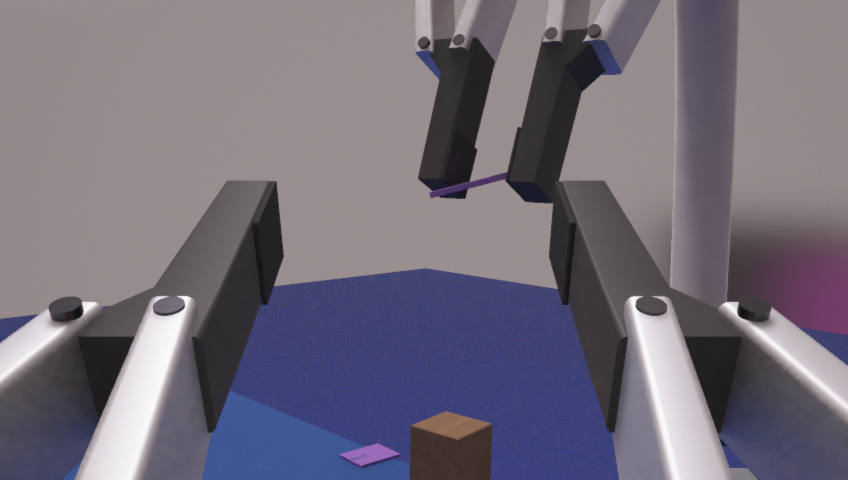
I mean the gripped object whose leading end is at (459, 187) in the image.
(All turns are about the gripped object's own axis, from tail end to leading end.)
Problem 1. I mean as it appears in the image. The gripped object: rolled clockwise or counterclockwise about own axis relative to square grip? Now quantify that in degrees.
Counterclockwise, 14.7 degrees
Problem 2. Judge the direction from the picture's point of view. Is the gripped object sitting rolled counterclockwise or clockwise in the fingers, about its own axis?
Counterclockwise
